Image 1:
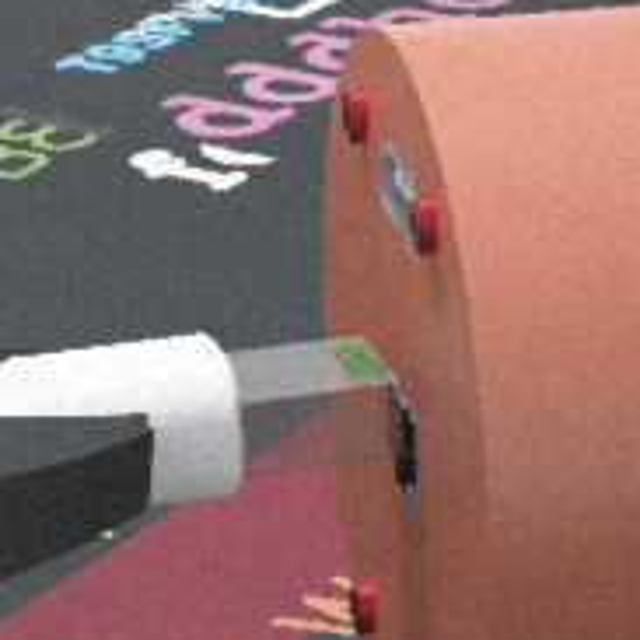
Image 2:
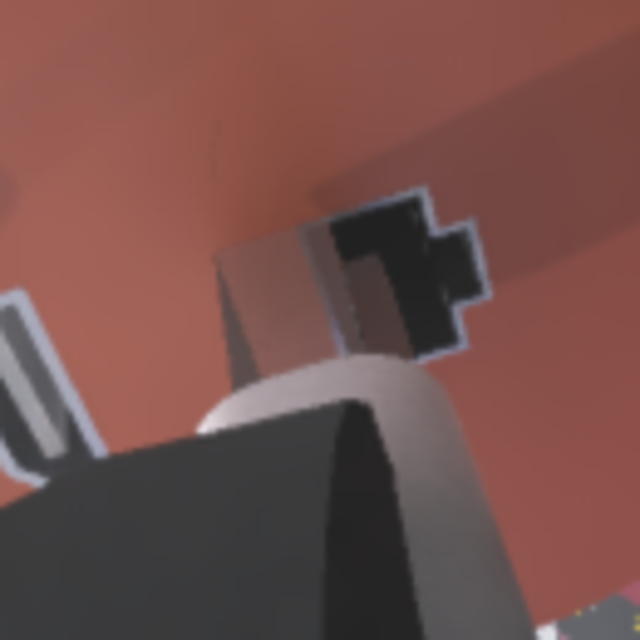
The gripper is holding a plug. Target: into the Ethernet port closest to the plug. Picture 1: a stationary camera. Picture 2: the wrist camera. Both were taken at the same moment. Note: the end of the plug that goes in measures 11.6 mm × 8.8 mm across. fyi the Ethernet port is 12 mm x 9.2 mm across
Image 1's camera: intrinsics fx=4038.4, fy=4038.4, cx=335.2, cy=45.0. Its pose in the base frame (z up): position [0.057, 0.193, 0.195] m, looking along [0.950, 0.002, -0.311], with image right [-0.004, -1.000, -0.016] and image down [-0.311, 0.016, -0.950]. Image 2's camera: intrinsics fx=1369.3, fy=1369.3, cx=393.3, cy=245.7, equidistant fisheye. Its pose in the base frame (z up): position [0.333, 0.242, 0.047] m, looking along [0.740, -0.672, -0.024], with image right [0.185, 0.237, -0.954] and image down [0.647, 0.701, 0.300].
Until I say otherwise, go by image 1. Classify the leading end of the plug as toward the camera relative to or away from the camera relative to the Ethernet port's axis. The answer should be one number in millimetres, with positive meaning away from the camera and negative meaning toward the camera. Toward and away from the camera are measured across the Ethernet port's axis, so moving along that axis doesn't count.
-3.9

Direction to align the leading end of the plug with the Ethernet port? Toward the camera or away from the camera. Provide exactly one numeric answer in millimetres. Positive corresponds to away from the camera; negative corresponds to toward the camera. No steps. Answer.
3.9

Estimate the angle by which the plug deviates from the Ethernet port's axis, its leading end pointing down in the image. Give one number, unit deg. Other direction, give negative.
-2

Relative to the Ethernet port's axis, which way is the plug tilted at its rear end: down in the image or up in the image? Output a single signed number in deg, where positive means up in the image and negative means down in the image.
-2

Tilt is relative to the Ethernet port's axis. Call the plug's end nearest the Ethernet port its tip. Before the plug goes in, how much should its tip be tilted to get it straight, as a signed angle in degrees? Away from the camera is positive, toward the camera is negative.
-5°

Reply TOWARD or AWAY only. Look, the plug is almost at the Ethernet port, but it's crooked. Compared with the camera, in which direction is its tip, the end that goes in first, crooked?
AWAY

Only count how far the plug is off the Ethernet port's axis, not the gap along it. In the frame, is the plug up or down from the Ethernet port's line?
It's up from the line in the frame.
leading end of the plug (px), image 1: (382, 391)
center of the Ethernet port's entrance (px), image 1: (401, 436)
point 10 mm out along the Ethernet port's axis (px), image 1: (293, 446)
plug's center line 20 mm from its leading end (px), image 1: (168, 421)
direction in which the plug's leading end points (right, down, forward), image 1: [0.96, -0.11, 0.27]
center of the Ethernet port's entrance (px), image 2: (386, 289)
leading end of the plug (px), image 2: (298, 314)
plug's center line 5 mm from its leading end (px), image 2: (309, 361)
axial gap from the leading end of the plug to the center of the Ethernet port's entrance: 2.1 mm
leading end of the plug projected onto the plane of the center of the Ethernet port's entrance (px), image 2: (293, 292)
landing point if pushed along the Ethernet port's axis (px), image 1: (405, 389)

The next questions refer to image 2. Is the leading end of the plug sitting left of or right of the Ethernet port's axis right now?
left

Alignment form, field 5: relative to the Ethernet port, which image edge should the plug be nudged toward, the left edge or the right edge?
Right edge
